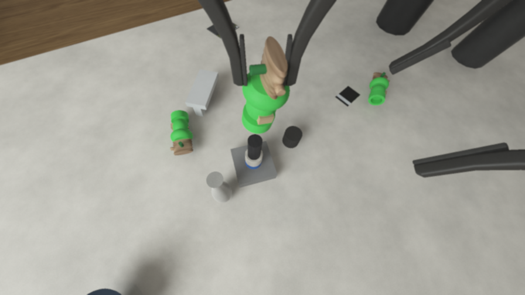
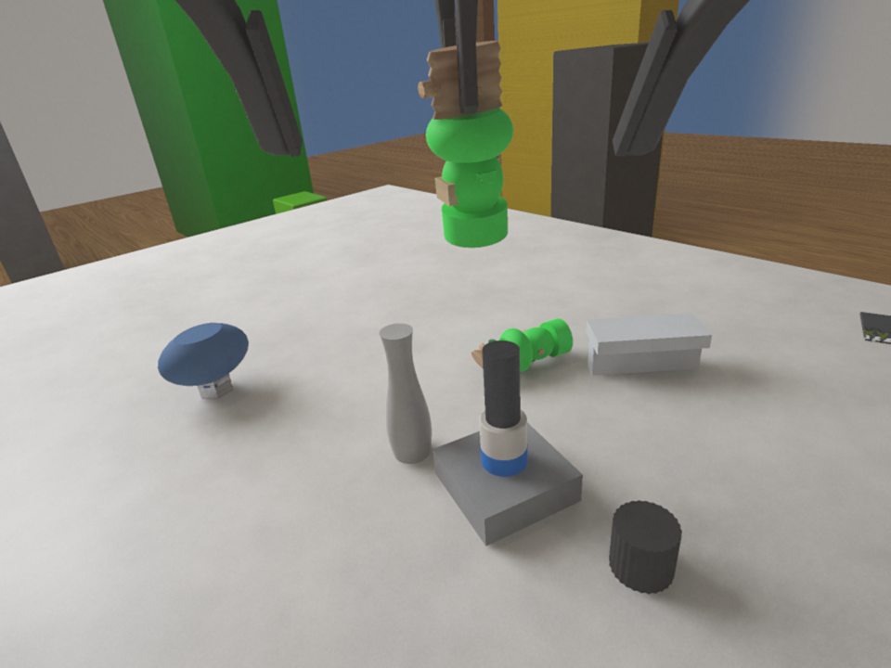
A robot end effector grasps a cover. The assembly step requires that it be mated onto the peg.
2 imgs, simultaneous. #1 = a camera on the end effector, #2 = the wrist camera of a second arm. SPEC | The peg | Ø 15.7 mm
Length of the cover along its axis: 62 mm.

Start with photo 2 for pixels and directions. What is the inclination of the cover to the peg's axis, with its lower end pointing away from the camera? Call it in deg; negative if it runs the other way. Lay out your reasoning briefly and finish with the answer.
Lower end at (475, 234)
30 mm back along its center line: (470, 152)
If it were straight, that would be at (471, 150)
The difference has a component of 1.8 px towards the camera
At about 0.52 px/mm, that's 1.8 / 0.52 = 3.5 mm
Its back end leans asin(3.5 / 30) = 7° that way, so its lower end points away from the camera
Answer: 7
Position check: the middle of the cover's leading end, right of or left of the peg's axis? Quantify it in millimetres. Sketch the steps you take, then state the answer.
Lower end at (475, 234), peg at (500, 349)
Gap along the axis ≈ 50.9 mm
Pushed straight on, it lands at (481, 352)
Its miss has a component of 19.0 px left
Scale that way ≈ 2.41 px/mm
Offset = 19.0 / 2.41 = 7.9 mm
Answer: Left, 7.9 mm
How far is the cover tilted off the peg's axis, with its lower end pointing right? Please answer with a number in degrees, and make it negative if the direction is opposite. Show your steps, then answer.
Lower end at (475, 234)
30 mm back along its center line: (470, 152)
If it were straight, that would be at (471, 150)
The difference has a component of 0.8 px left
At about 2.93 px/mm, that's 0.8 / 2.93 = 0.3 mm
Its back end leans asin(0.3 / 30) = 1° that way, so its lower end points right
Answer: 1
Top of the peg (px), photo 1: (255, 140)
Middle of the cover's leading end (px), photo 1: (257, 120)
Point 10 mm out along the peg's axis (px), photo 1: (255, 136)
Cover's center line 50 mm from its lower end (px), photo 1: (271, 72)
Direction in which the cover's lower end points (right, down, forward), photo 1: [-0.17, 0.39, 0.91]
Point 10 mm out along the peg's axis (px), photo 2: (500, 328)
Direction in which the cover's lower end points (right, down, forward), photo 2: [0.09, 0.82, 0.56]
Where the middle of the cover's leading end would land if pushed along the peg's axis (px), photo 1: (254, 147)
